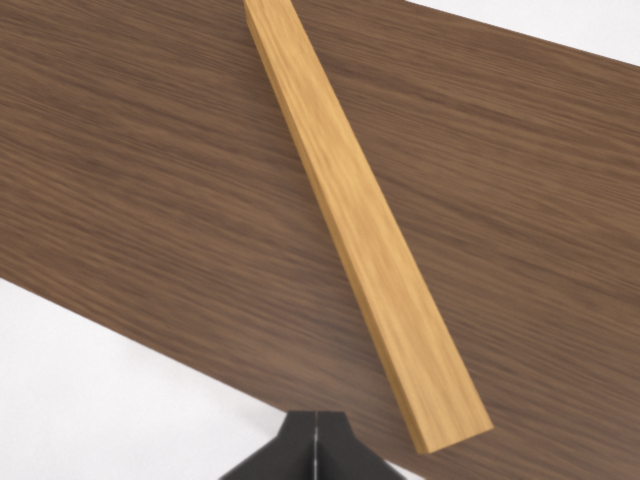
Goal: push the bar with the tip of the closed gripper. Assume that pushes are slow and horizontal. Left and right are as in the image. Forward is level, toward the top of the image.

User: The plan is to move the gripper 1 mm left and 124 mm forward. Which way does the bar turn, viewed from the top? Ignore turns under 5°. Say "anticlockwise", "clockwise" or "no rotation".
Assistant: no rotation

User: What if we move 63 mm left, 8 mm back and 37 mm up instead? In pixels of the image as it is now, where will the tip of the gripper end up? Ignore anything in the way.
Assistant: (44, 475)
